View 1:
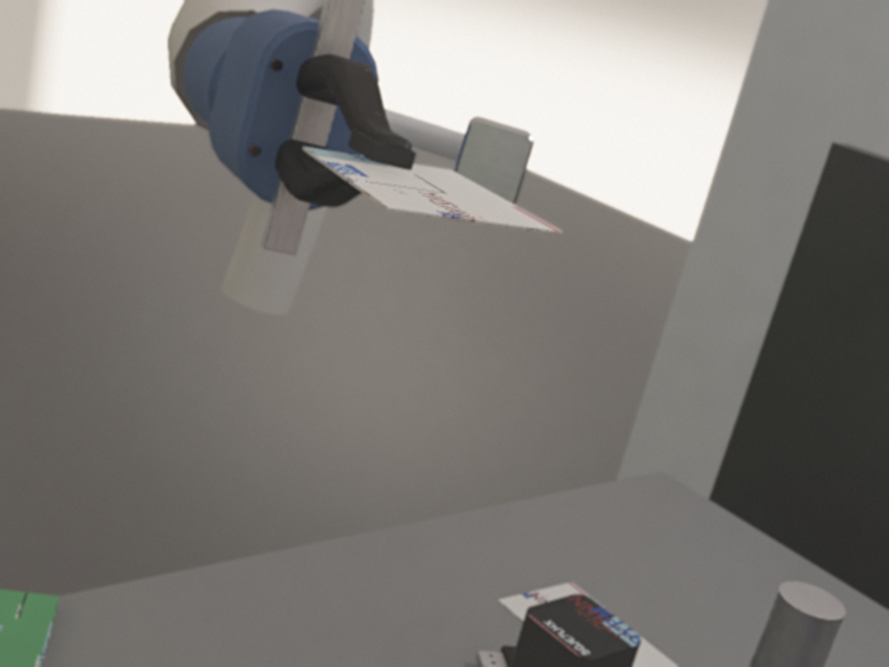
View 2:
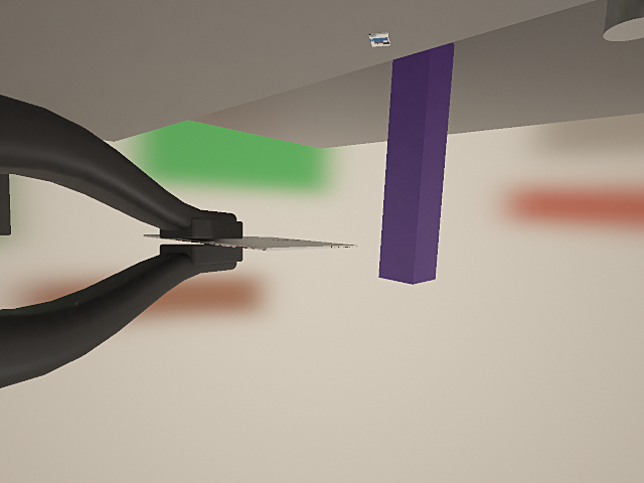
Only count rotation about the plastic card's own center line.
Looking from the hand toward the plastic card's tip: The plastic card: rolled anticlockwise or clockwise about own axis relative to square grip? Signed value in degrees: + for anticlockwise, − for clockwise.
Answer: -5
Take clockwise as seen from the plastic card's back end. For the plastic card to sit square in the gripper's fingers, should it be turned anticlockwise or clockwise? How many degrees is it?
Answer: 5° anticlockwise
